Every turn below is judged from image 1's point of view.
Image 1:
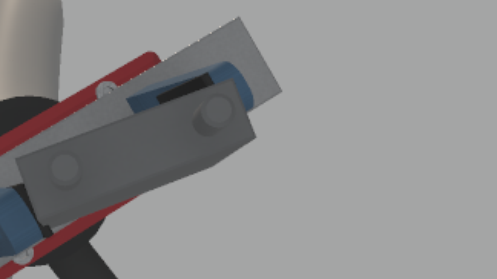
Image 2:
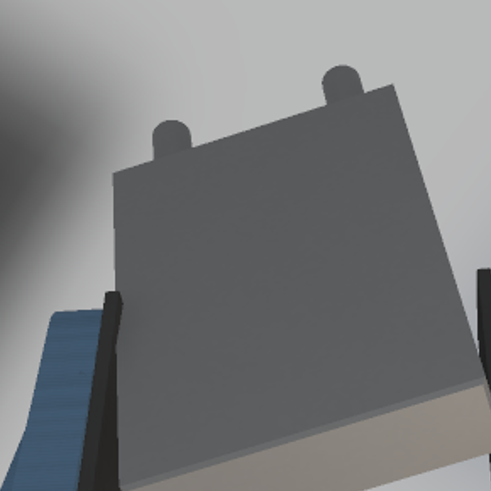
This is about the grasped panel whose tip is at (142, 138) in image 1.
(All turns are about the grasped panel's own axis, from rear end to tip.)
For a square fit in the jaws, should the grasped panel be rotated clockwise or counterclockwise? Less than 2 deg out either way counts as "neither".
Counterclockwise
